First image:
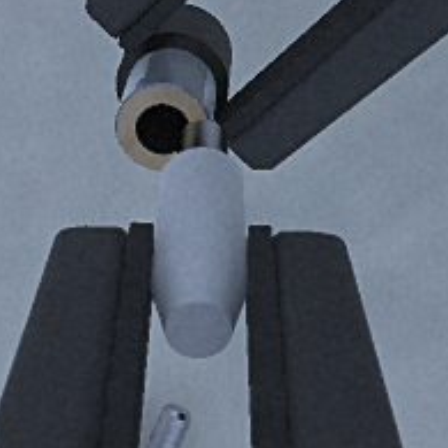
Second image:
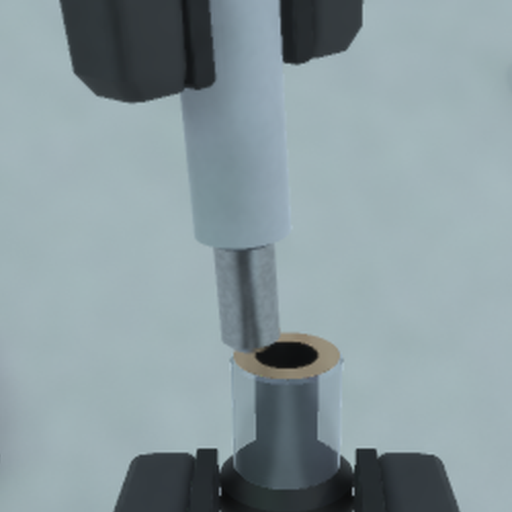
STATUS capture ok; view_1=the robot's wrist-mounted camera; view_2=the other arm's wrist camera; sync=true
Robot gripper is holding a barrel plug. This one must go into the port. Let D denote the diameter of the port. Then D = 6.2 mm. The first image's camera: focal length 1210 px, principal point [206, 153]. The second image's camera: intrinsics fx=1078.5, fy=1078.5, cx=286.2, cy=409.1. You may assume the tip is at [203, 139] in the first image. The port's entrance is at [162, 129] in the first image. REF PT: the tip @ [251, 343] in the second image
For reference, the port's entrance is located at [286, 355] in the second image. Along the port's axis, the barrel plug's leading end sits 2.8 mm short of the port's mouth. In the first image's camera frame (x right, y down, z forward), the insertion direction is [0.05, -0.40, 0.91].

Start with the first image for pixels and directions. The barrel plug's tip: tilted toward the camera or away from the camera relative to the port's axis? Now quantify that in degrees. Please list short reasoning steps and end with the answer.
Tip at [203, 139]
30 mm back along its center line: [199, 284]
If it were straight, that would be at [184, 274]
The difference has a component of 7.3 px away from the camera
At about 9.94 px/mm, that's 7.3 / 9.94 = 0.7 mm
Its back end leans asin(0.7 / 30) = 1° that way, so its tip points toward the camera
=> Toward, 1°
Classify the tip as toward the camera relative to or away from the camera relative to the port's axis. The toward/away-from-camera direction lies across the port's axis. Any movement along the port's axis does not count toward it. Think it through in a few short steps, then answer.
The first image: tip at [203, 139], port at [162, 129]
The second image: tip at [251, 343], port at [286, 355]
Let g be the gap along the axis, d the offset away from the first image's camera, and s the offset to the right in the first image
s ≈ 4.6 mm
In the first image it looks 0.1 mm out along the axis: 0.4 g + 0.92 d - 0.04 s = 0.1
In the second image it looks 1.0 mm out along the axis: 0.9 g + 0.35 d - 0.25 s = 1.0
Solving: g = 2.7 mm, d = -0.9 mm
=> Toward
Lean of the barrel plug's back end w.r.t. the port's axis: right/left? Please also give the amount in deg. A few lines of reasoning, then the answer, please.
Tip at [203, 139]
30 mm back along its center line: [199, 284]
If it were straight, that would be at [184, 274]
The difference has a component of 16.7 px right
At about 11.41 px/mm, that's 16.7 / 11.41 = 1.5 mm
Its back end leans asin(1.5 / 30) = 3° that way, so its tip points left
=> Right, 3°
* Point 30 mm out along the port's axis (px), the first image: [134, 258]
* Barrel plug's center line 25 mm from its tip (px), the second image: [230, 68]
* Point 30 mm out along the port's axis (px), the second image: [286, 32]
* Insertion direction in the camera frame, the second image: [0.00, 0.88, 0.48]
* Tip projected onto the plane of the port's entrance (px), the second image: [251, 370]
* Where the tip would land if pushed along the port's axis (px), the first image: [204, 129]
